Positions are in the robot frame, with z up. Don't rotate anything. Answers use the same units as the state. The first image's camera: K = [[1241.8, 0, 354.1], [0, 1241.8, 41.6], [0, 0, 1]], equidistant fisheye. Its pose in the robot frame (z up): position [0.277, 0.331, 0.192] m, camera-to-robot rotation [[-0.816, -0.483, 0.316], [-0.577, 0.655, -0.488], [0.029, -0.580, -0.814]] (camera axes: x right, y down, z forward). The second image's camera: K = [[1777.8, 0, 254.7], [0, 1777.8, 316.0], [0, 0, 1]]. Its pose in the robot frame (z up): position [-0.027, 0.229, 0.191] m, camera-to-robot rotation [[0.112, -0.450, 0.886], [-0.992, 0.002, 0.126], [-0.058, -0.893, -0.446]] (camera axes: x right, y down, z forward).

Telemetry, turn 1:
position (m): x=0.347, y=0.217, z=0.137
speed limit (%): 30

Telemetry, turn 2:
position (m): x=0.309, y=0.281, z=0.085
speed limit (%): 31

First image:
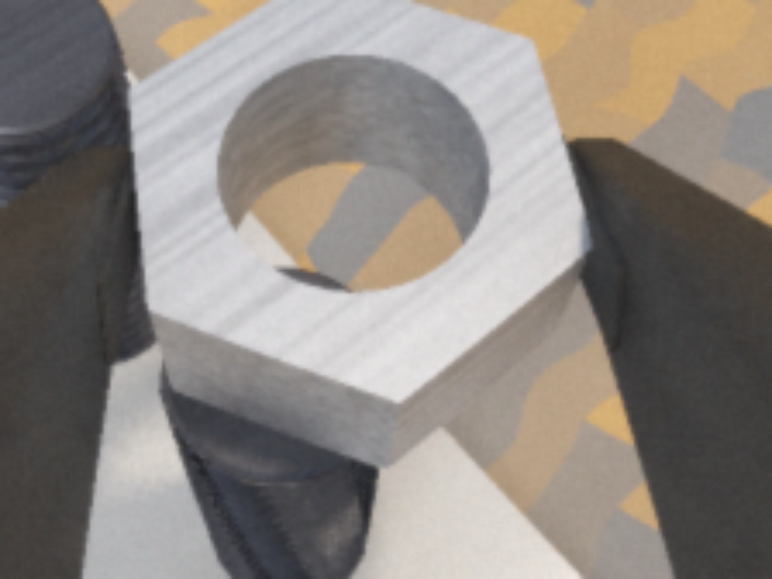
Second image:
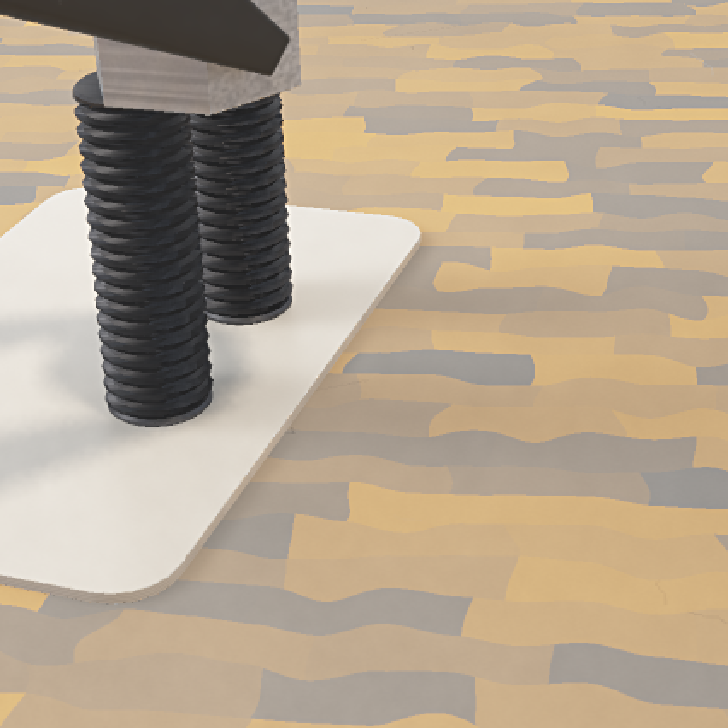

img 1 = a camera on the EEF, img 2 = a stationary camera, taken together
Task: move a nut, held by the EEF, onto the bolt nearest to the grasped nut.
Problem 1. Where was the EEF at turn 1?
x=0.347, y=0.217, z=0.137
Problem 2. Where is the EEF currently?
x=0.309, y=0.281, z=0.085
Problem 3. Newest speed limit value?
31%
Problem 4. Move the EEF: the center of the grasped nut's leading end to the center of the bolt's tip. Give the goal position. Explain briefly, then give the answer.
Now at x=0.309, y=0.281, z=0.085
Move by x=-0.001, y=0.013, z=0.000
x: 0.309 - 0.001 = 0.308
y: 0.281 + 0.013 = 0.294
z: 0.085 + 0.000 = 0.085
Final answer: x=0.308, y=0.294, z=0.085
